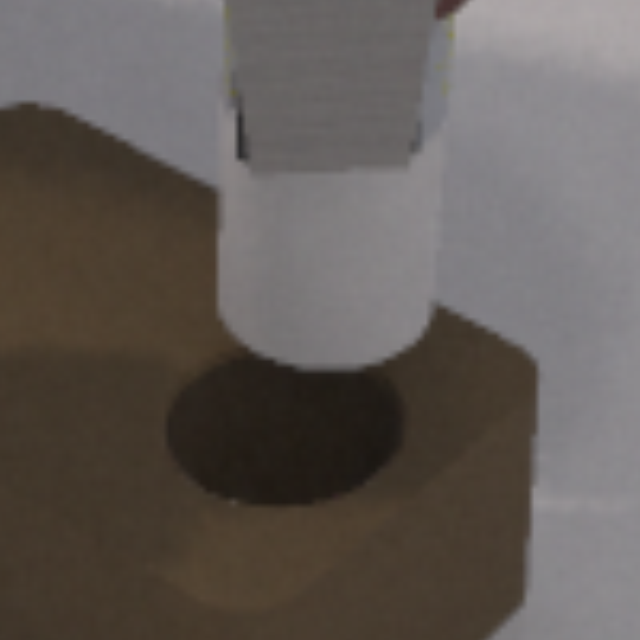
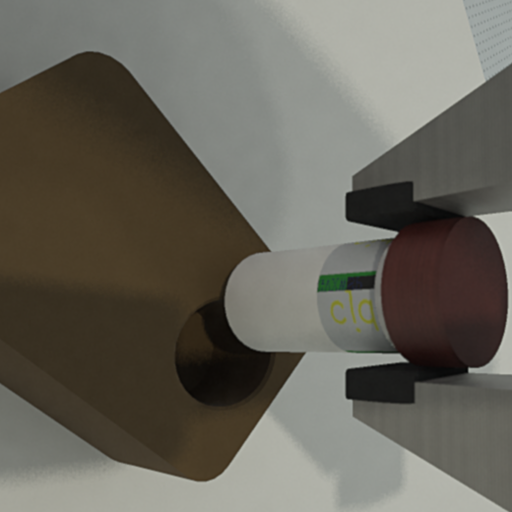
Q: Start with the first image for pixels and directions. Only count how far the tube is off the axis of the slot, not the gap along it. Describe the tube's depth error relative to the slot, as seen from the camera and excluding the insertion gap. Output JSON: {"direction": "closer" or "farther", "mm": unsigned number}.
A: {"direction": "farther", "mm": 12.9}
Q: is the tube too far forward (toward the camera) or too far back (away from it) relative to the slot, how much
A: too far back, 12.9 mm
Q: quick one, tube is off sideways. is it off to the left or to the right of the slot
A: to the right
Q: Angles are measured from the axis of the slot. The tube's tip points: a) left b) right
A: a
